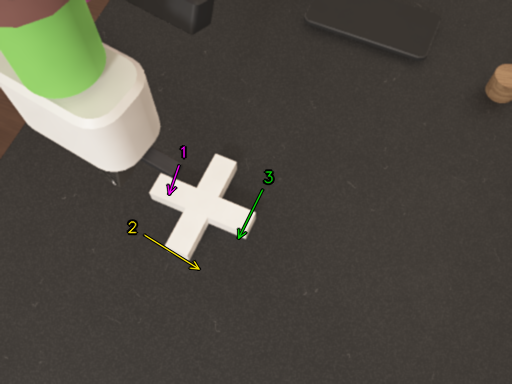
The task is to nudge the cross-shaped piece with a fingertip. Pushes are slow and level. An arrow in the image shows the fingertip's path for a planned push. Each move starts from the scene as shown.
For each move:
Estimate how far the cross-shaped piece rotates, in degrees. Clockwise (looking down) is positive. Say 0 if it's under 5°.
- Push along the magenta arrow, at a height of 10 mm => -21
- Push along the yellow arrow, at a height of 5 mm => -35
